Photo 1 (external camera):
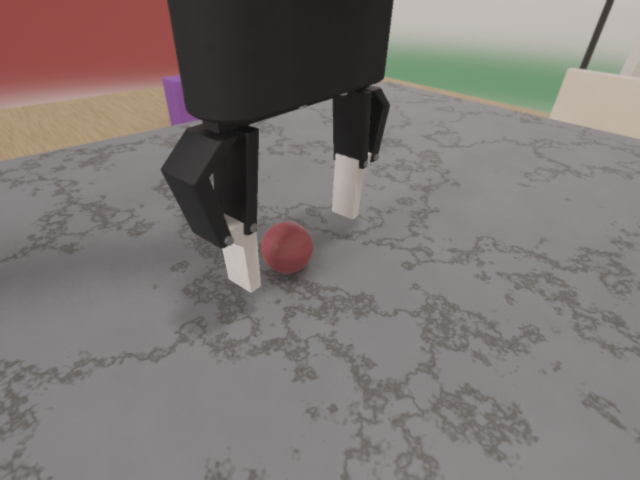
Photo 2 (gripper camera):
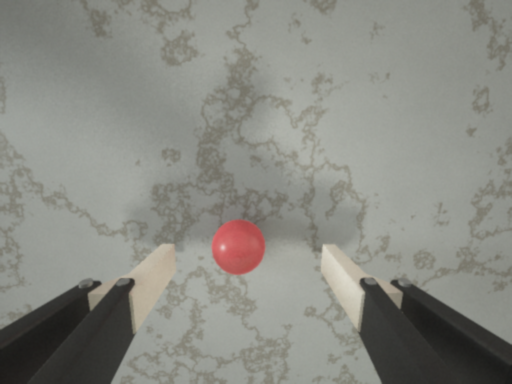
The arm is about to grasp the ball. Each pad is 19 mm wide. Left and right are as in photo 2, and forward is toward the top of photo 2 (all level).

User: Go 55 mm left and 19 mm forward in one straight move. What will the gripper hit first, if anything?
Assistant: The ball
